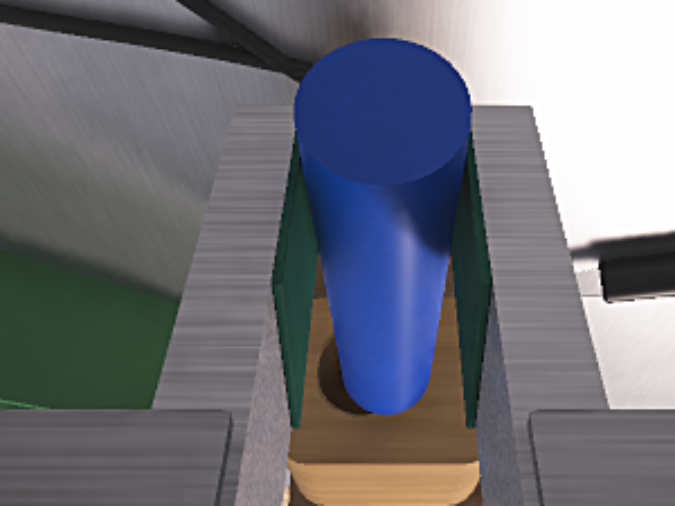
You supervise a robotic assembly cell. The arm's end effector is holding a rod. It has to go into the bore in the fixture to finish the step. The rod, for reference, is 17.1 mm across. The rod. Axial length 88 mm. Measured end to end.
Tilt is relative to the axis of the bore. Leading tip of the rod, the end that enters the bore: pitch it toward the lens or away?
Toward the lens

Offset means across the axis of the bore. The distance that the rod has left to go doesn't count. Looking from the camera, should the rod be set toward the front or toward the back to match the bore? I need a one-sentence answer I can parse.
It should be set toward the back.

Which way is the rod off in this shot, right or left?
It's off to the right.

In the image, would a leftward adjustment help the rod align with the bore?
Yes
